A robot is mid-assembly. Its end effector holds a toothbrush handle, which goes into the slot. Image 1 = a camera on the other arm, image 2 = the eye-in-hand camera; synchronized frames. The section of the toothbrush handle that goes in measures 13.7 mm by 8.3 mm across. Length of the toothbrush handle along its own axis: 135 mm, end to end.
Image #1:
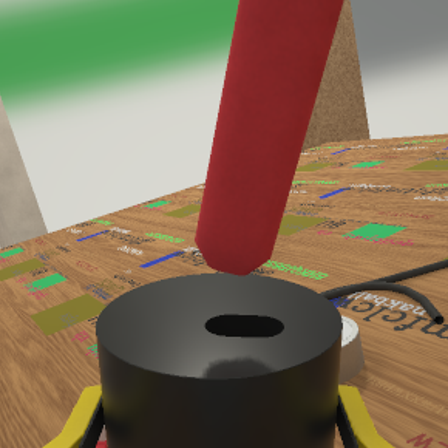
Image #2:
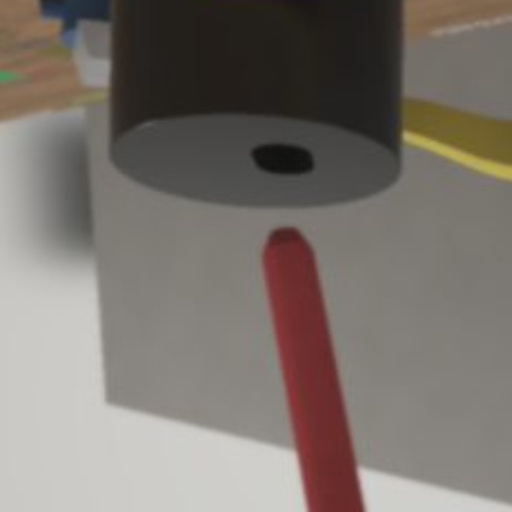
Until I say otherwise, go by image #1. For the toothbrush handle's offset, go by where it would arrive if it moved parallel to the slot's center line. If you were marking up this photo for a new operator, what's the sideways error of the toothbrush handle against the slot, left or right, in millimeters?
Left, 3 mm
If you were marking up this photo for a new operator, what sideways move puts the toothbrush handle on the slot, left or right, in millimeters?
Right, 3 mm
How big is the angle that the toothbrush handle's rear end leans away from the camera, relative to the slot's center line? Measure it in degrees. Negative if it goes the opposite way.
-14
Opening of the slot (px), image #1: (244, 325)
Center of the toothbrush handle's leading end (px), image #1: (228, 265)
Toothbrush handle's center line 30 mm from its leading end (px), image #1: (268, 98)
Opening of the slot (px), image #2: (283, 160)
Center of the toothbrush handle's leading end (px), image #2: (285, 238)
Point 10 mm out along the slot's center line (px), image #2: (282, 223)
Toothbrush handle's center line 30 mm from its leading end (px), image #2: (319, 417)
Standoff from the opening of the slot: 12 mm
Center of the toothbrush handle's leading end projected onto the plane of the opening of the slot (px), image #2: (286, 166)
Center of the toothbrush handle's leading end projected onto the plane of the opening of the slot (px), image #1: (229, 325)
